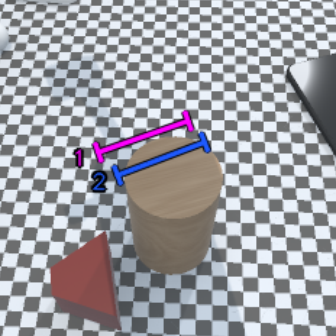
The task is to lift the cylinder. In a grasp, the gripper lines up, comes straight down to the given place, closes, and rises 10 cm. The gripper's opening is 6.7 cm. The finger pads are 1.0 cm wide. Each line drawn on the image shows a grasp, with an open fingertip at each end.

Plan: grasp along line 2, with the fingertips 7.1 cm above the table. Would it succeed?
No.
